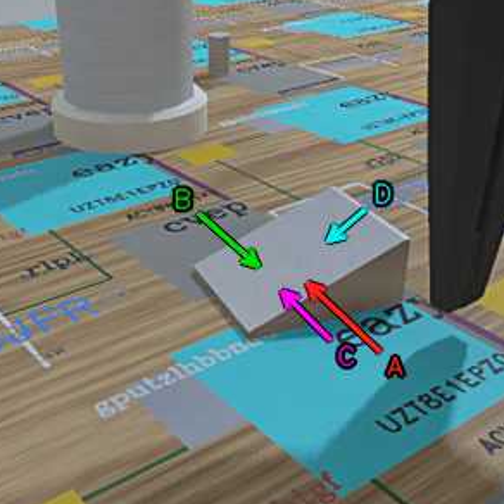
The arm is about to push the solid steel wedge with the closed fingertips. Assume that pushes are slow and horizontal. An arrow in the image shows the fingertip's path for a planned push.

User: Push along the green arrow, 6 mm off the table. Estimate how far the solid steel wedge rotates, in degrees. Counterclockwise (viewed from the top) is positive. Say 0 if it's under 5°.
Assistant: 17
